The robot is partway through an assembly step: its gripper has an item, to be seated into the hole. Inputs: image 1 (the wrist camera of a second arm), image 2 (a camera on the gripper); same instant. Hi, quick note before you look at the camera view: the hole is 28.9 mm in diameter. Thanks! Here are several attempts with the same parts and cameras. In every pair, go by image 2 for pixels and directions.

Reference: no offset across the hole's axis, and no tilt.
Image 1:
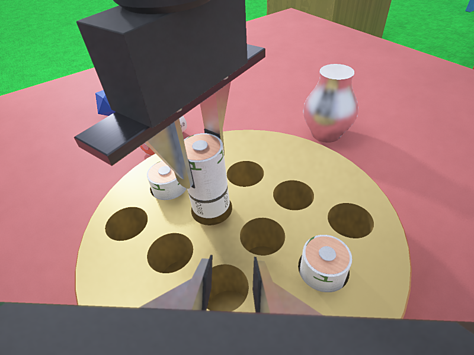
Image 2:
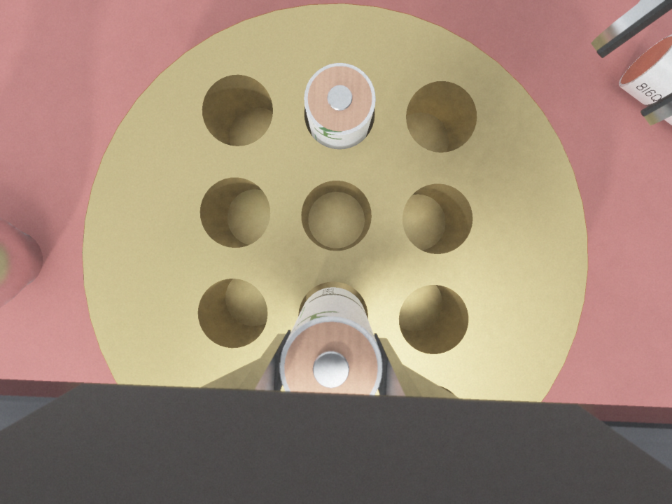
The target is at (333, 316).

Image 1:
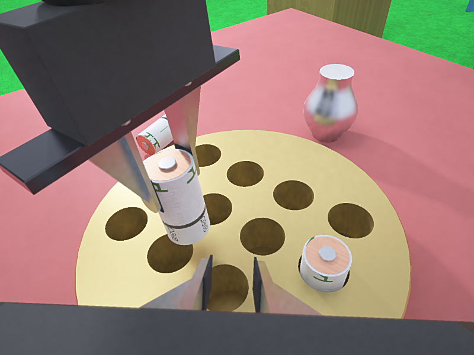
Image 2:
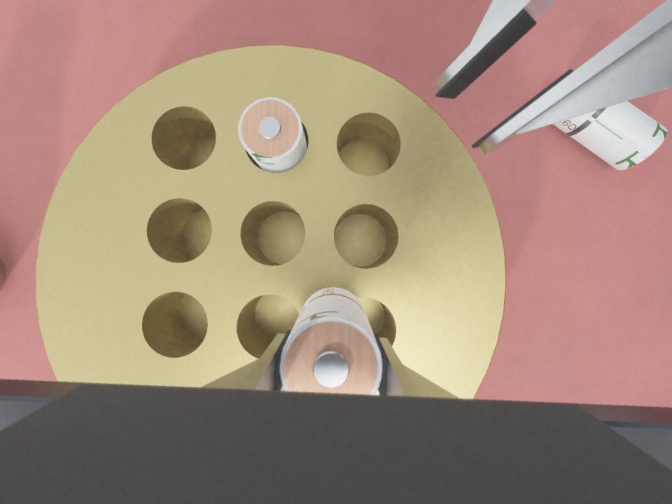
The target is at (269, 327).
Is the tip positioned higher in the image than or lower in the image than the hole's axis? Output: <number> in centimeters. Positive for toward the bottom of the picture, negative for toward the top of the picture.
-0.61
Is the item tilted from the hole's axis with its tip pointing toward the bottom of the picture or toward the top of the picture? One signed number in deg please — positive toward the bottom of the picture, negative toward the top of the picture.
-3
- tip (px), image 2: (333, 319)

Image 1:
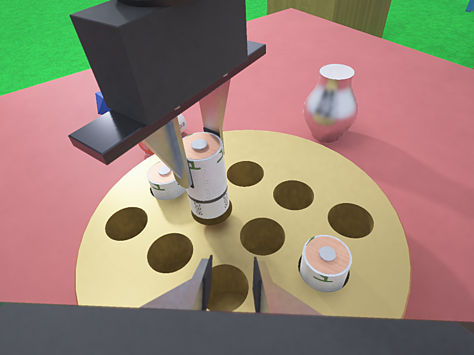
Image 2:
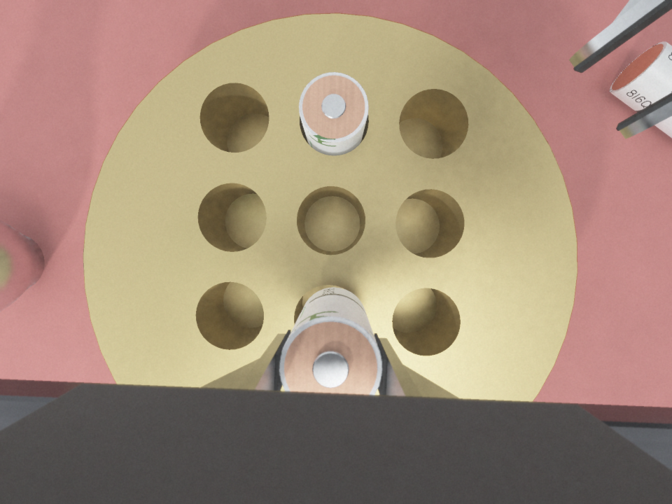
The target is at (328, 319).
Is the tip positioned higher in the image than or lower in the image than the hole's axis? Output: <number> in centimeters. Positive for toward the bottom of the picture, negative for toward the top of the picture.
-0.18
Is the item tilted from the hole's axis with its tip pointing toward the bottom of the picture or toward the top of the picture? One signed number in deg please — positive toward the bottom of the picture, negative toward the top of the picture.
0
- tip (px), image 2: (333, 319)

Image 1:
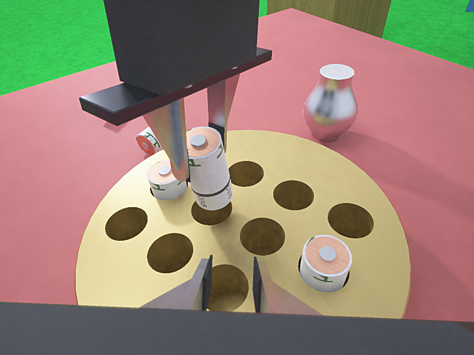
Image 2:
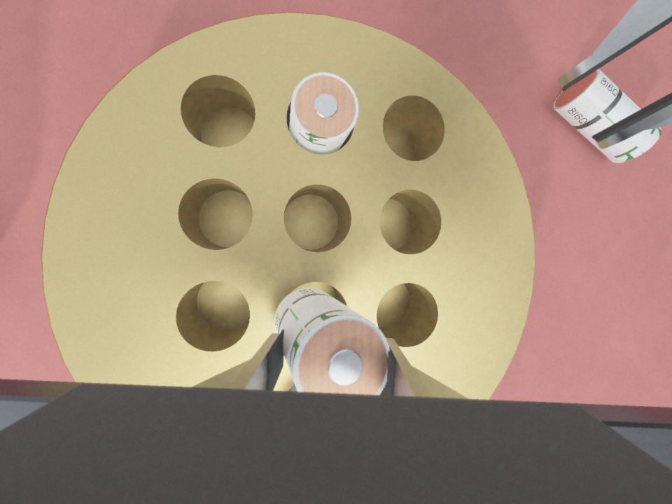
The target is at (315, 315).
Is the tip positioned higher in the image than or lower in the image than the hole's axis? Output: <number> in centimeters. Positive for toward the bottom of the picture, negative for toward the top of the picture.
-0.07
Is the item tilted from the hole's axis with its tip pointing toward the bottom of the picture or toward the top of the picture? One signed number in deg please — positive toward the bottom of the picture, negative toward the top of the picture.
0
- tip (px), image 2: (307, 320)

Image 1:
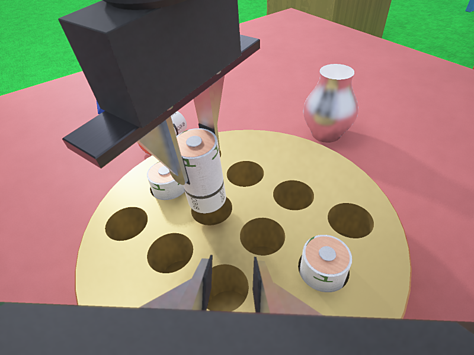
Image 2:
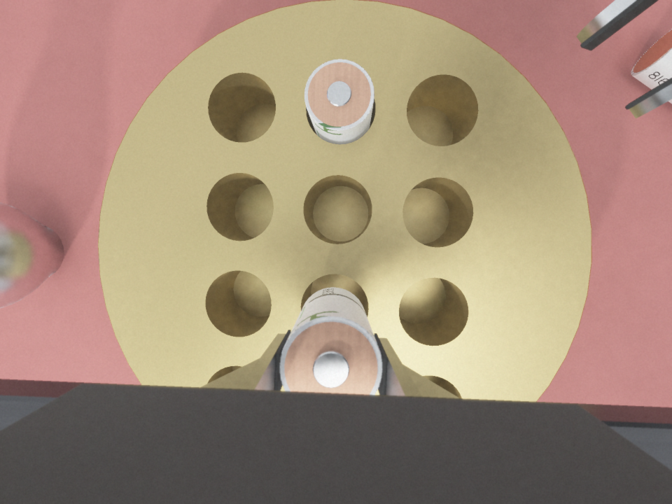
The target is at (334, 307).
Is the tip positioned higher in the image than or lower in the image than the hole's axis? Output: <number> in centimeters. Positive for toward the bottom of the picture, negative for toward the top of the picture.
+0.26
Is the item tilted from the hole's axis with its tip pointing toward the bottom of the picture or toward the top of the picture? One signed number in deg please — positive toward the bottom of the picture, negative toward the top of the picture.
+1
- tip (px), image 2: (333, 319)

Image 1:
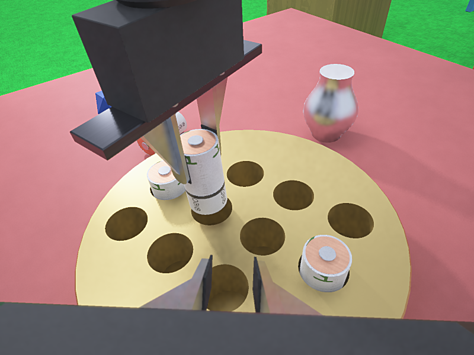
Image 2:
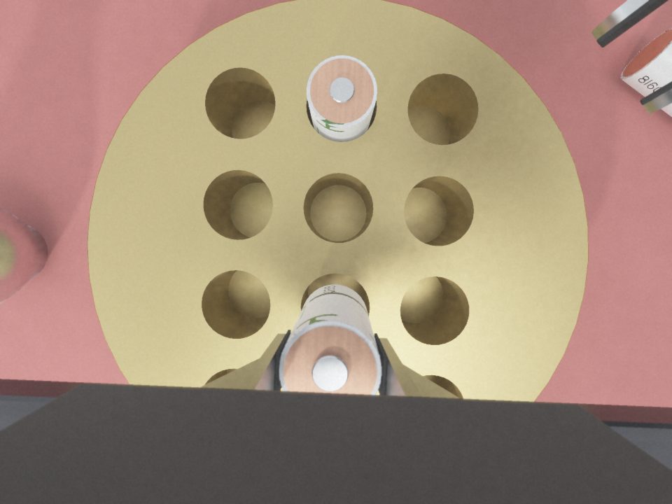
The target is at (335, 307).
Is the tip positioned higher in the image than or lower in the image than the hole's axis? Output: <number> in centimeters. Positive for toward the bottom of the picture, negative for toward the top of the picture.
+0.19
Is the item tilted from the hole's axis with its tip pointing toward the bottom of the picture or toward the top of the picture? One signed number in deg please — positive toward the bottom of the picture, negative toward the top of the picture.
-2
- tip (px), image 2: (334, 316)
